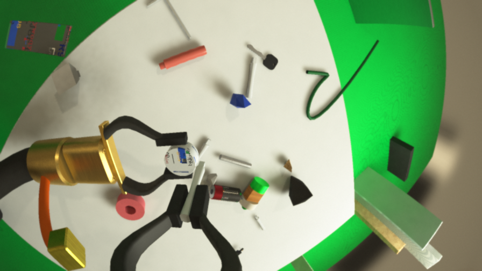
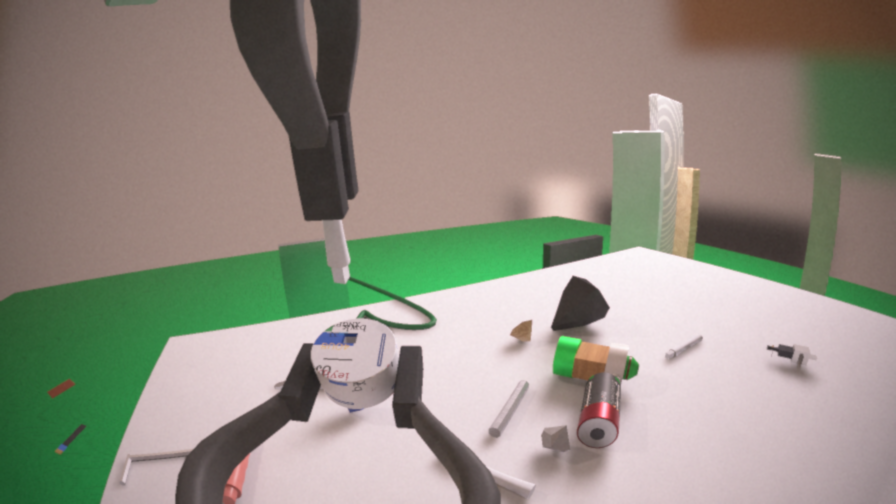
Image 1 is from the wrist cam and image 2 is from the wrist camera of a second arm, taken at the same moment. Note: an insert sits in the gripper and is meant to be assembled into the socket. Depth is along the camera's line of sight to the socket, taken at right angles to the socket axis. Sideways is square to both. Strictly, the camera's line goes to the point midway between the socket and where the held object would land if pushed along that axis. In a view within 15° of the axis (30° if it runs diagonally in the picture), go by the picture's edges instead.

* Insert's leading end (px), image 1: [202, 163]
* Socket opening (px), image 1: [183, 161]
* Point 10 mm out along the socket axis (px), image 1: [181, 166]
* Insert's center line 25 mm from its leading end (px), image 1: [196, 182]
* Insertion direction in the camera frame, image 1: [-0.02, -0.42, 0.91]
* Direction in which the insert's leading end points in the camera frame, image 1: [0.02, -0.46, 0.89]
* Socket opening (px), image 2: [349, 338]
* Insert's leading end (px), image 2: [342, 279]
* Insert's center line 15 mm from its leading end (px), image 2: [336, 247]
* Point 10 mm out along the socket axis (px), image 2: [344, 318]
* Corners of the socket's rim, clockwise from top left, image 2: [344, 332], [358, 333], [355, 343], [341, 343]
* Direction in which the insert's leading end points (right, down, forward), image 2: [-0.03, 0.82, 0.57]
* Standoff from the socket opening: 11.9 mm
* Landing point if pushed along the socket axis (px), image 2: [347, 302]
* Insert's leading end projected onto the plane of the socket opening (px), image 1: [204, 156]
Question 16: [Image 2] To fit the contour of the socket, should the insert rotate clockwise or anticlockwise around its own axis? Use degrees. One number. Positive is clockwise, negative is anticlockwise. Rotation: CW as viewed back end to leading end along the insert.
-9
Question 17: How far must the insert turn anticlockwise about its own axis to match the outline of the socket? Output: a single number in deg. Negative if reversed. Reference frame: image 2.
9
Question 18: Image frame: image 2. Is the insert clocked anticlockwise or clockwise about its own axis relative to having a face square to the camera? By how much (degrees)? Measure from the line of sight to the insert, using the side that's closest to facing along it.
Clockwise, 29 deg
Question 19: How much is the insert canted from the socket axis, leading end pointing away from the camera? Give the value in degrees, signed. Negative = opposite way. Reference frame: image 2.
3
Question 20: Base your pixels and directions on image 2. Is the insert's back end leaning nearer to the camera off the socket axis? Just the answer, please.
Yes
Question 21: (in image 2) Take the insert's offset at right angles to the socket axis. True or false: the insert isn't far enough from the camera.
False
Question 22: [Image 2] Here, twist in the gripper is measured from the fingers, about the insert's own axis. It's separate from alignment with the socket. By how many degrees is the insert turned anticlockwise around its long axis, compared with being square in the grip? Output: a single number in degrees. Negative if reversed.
-9
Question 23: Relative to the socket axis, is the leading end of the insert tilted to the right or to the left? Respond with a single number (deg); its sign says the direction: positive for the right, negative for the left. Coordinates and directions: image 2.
-1
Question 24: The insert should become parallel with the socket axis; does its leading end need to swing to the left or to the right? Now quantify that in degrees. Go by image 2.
Right, 1 deg
